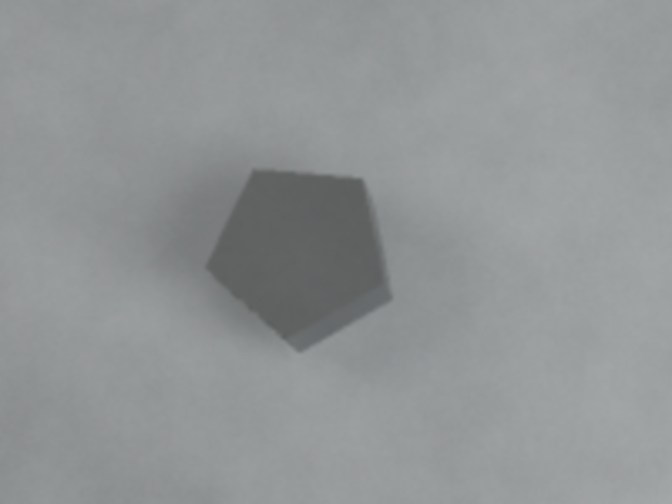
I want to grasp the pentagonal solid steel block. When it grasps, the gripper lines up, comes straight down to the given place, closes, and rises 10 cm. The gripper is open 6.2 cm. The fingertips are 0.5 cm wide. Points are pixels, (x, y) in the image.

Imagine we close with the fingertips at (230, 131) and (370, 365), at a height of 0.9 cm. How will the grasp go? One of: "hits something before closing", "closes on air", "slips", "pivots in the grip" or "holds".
holds
